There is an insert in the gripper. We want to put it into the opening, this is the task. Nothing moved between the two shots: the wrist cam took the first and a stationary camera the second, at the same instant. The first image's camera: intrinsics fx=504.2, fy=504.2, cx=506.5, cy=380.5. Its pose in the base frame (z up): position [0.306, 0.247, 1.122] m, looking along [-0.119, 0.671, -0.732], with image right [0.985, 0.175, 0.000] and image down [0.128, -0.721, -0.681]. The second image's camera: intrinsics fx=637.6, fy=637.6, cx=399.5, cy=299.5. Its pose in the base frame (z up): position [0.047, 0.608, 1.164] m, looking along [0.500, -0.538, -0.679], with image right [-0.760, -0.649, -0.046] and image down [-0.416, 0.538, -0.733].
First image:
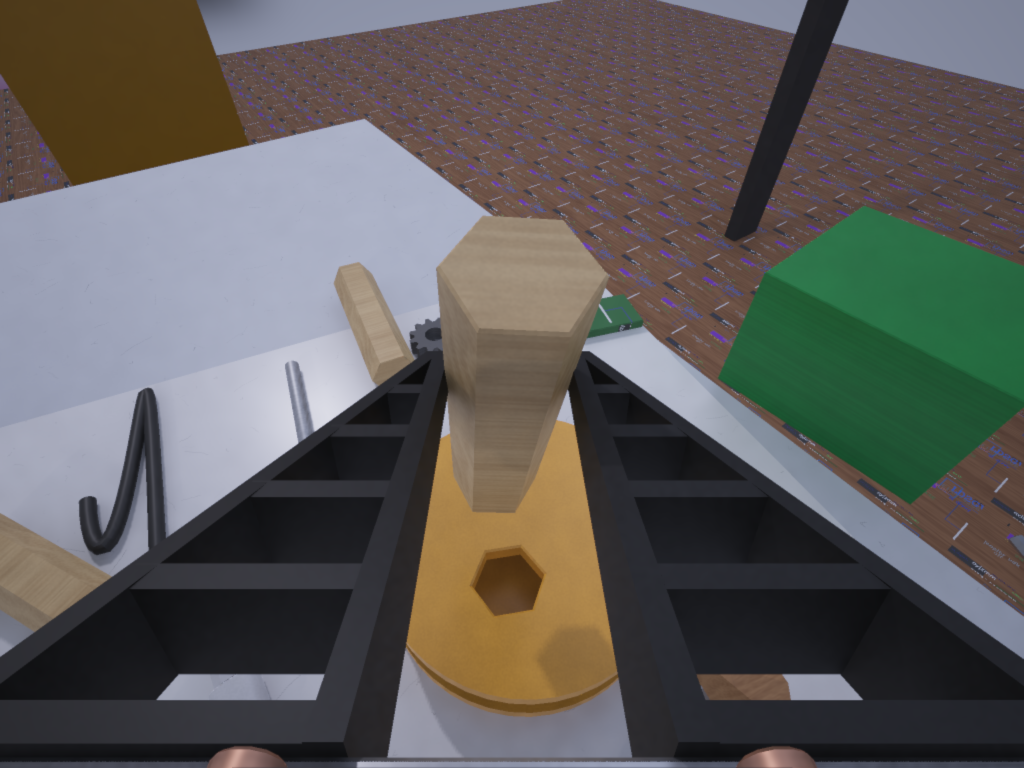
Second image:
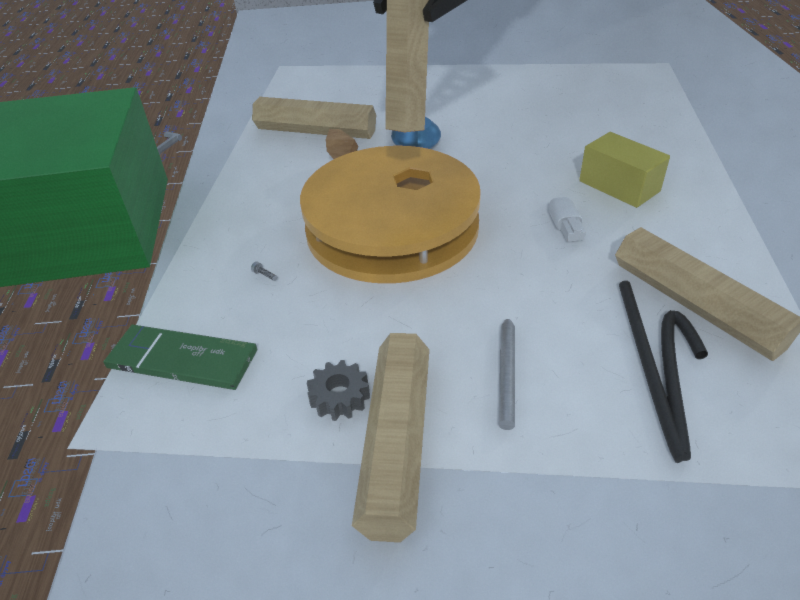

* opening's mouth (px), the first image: (508, 579)
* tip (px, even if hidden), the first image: (494, 477)
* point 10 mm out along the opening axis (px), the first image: (508, 568)
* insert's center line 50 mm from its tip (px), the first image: (503, 415)
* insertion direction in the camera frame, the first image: [0.00, 0.68, 0.73]
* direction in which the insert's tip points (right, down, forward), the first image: [-0.07, 0.48, 0.87]
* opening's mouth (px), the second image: (413, 178)
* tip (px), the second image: (404, 127)
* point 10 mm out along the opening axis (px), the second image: (412, 165)
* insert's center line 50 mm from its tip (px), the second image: (407, 40)
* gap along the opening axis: 46.9 mm
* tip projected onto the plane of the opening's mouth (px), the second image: (407, 191)
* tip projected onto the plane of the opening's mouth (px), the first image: (496, 540)

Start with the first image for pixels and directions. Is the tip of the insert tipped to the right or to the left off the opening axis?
left

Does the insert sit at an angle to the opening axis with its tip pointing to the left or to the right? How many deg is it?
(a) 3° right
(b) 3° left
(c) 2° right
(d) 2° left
b

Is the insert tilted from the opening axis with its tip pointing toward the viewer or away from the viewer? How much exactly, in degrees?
away, 14°

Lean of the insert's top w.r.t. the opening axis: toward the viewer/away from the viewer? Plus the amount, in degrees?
toward, 14°

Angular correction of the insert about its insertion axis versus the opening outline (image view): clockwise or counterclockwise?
counterclockwise

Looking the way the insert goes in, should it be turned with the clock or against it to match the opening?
Against it

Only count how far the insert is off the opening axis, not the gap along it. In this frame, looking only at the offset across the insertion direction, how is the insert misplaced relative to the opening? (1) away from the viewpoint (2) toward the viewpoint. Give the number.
1

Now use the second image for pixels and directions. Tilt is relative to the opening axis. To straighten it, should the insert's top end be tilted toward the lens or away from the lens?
Toward the lens, 14 degrees.

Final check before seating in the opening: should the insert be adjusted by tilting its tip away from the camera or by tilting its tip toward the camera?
It should be adjusted by tilting its tip 14° away from the camera.
